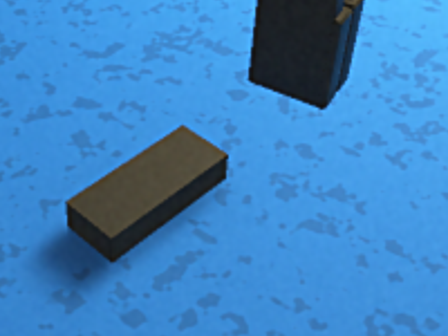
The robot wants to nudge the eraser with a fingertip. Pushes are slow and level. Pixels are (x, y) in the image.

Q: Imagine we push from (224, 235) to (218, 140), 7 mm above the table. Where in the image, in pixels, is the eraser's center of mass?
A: (149, 189)

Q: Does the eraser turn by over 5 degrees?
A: Yes.
